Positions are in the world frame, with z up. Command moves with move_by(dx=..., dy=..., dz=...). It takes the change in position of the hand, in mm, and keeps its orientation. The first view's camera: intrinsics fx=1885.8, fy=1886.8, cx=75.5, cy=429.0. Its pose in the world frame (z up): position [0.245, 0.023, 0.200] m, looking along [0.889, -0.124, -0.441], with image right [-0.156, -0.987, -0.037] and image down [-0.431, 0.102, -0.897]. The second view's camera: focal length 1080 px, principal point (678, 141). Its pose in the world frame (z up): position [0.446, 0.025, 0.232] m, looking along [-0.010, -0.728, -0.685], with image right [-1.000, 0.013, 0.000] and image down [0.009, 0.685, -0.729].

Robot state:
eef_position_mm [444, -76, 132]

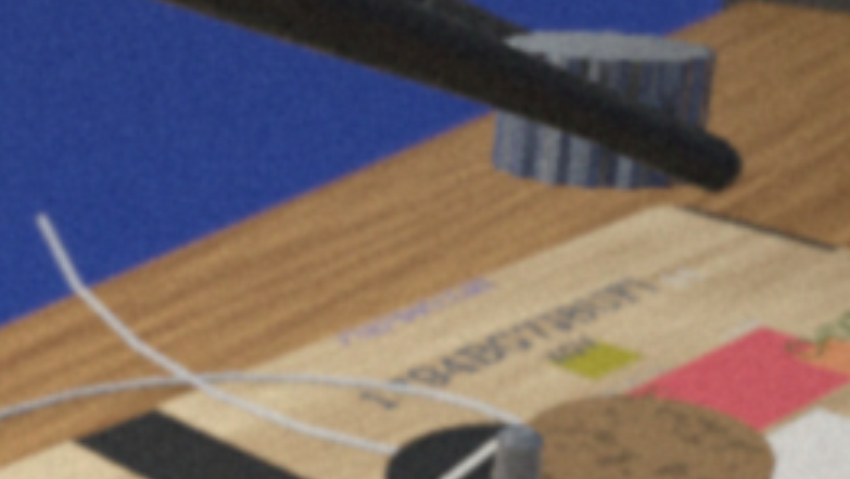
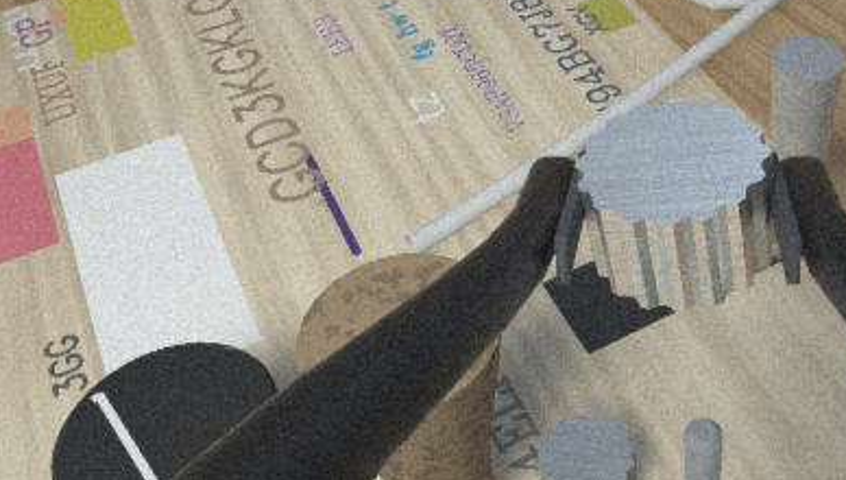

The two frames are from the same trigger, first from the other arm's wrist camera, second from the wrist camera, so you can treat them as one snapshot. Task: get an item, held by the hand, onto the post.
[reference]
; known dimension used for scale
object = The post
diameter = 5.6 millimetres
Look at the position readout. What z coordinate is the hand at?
132
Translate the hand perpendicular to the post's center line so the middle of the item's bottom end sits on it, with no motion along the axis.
move_by(dx=-3, dy=8, dz=0)
